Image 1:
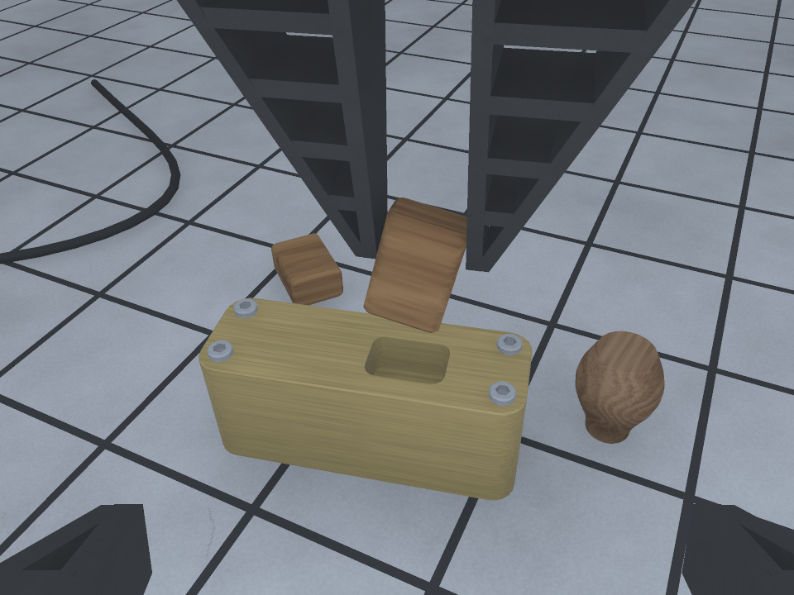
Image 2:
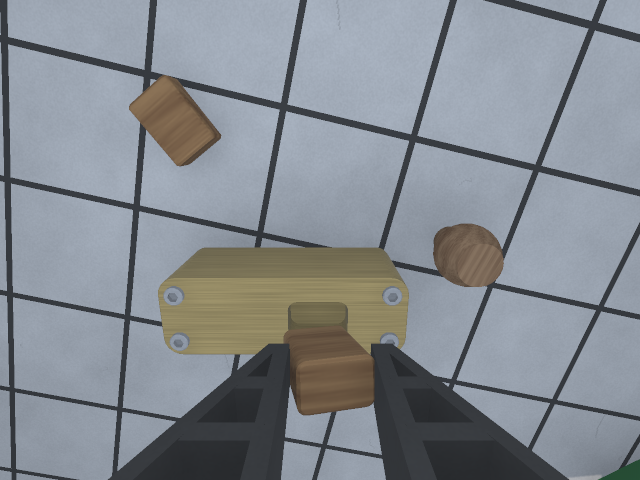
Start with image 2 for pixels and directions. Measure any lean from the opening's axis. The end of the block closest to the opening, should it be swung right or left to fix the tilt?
It should be swung right.

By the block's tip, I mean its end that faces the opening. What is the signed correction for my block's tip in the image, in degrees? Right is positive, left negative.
12°

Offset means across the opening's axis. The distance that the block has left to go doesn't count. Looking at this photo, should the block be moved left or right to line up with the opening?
It should be moved right.

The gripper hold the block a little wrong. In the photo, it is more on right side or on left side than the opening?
Left side

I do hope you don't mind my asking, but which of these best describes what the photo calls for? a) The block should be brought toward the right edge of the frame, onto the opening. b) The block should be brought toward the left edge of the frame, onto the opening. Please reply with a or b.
a

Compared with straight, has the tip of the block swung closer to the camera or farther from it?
farther
